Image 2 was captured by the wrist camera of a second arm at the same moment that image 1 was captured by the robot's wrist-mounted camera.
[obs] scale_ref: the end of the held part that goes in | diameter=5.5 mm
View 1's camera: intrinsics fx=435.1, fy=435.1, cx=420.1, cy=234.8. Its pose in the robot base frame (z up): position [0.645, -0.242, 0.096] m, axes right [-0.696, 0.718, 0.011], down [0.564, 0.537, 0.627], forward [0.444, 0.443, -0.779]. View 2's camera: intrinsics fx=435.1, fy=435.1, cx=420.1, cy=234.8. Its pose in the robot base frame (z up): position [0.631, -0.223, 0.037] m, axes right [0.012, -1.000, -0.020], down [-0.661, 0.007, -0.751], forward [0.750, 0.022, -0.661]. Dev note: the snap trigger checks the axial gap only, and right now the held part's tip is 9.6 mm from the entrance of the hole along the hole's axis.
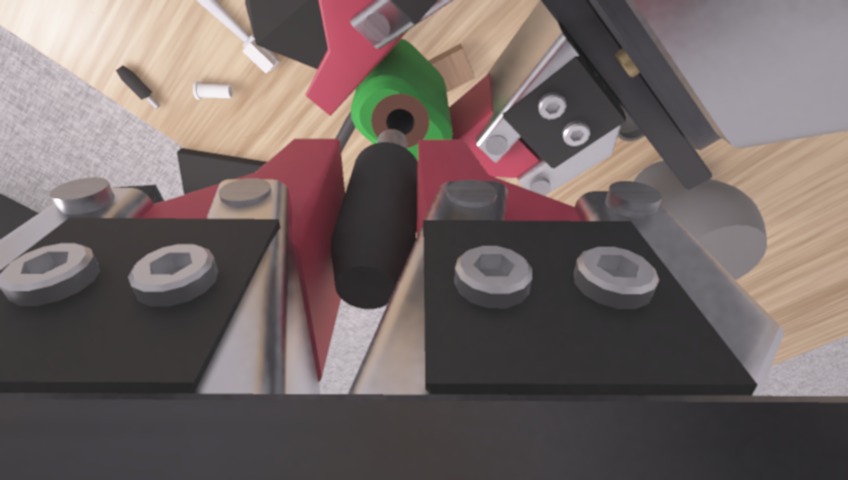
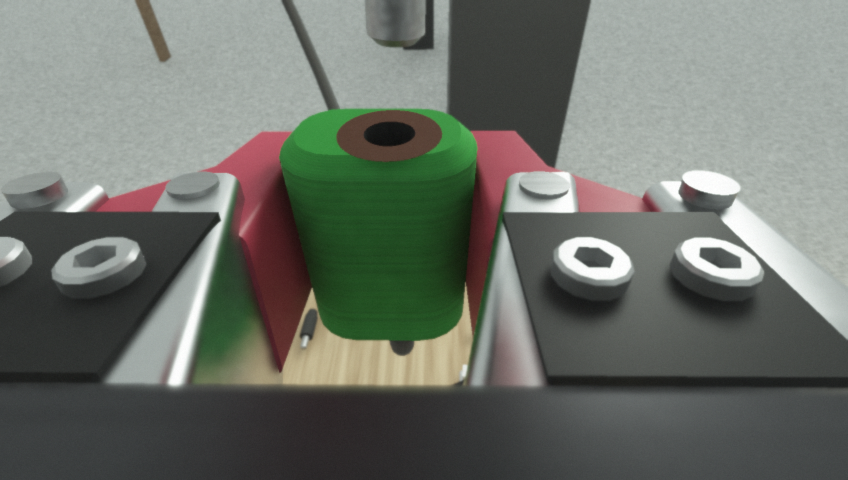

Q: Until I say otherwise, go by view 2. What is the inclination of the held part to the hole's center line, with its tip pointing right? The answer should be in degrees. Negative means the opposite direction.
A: -2
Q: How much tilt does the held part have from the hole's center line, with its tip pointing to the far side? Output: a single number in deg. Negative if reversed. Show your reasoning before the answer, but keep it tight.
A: If it were straight, the held part would be seen about 73° from end-on
It's seen about 74° from end-on
Its back end leans 74 - 73 = 1° to the far side, so its tip points to the near side
So: -1
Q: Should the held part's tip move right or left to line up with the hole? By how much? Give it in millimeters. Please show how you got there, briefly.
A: Tip at (395, 41), hole at (389, 133)
Gap along the axis ≈ 9.6 mm
Pushed straight in, it lands at (399, 132)
Its miss has a component of 10.4 px right
Scale that way ≈ 9.11 px/mm
Offset = 10.4 / 9.11 = 1.1 mm
So: 1.1 mm left
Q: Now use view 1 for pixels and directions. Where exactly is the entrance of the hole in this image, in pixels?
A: (400, 122)
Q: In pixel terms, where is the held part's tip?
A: (392, 141)
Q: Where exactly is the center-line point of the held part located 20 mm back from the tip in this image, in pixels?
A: (381, 204)
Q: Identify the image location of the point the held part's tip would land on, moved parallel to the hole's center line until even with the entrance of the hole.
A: (395, 119)
